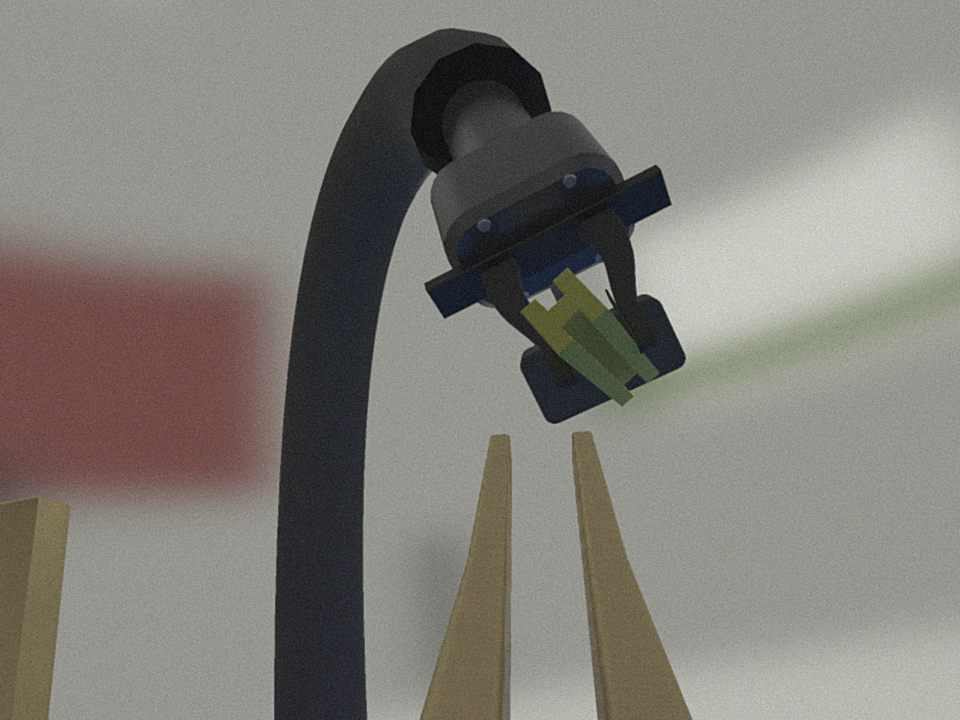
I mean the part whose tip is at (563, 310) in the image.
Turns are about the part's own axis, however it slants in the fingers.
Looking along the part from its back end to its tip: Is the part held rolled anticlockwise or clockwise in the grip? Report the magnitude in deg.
15° clockwise
